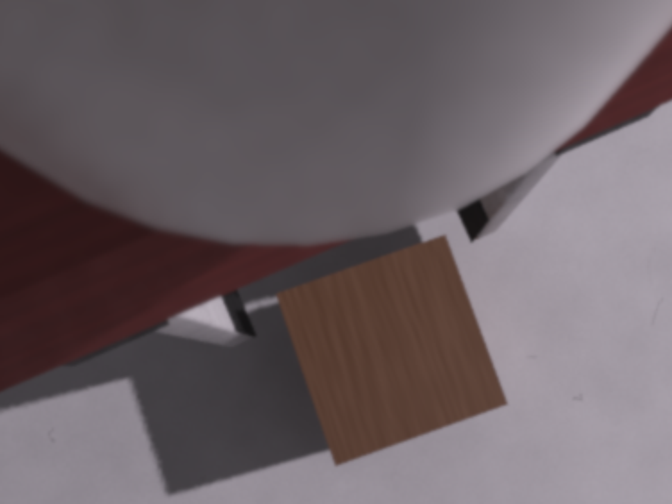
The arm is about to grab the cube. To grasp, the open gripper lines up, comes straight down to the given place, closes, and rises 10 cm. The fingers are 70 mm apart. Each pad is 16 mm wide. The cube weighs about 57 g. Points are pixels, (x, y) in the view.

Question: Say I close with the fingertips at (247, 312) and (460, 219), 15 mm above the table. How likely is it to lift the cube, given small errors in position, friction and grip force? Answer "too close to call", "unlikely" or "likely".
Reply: too close to call
